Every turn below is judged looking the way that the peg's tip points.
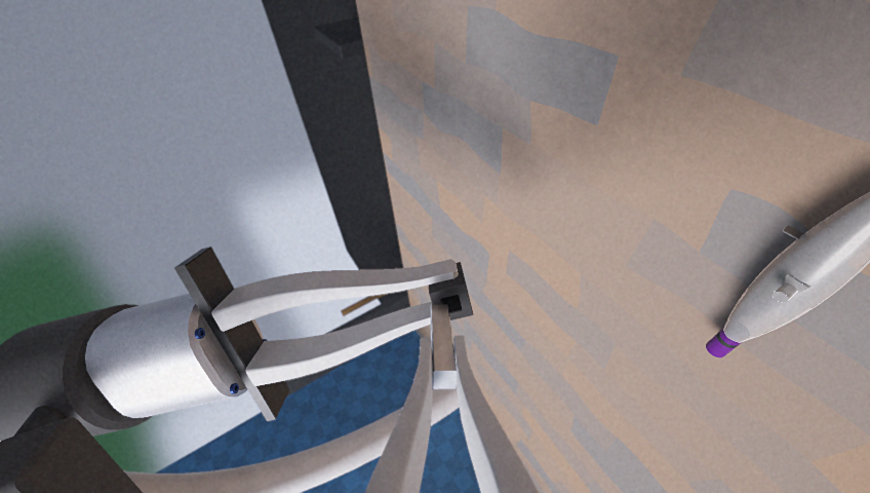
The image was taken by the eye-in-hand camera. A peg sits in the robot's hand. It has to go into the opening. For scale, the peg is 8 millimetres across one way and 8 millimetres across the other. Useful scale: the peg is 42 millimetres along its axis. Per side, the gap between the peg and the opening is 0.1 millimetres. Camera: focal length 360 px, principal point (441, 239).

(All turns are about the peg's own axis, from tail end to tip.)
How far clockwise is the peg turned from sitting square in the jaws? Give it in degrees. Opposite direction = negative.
4
